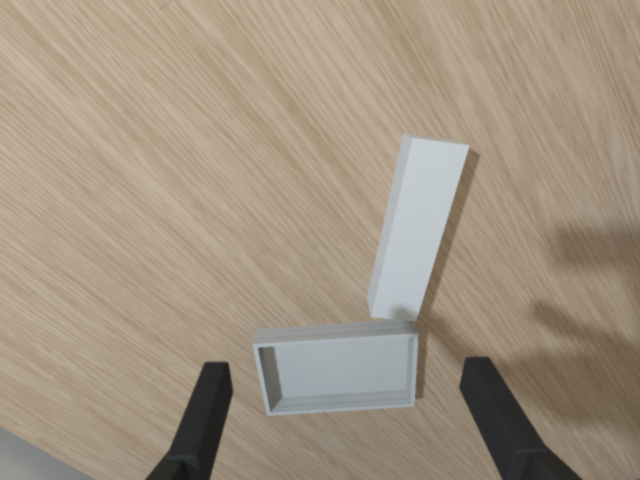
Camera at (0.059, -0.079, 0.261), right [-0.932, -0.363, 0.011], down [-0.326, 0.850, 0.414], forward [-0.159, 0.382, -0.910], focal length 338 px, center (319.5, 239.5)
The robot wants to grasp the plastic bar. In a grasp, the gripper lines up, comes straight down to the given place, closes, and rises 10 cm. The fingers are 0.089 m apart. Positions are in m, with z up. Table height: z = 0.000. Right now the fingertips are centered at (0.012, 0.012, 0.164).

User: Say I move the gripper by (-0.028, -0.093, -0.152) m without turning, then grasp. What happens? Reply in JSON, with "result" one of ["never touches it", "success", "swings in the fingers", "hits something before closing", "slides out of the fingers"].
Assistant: {"result": "slides out of the fingers"}

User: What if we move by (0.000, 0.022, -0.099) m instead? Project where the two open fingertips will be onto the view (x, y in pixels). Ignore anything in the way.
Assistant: (256, 285) and (387, 282)

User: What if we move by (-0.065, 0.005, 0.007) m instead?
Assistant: (380, 442) and (599, 437)
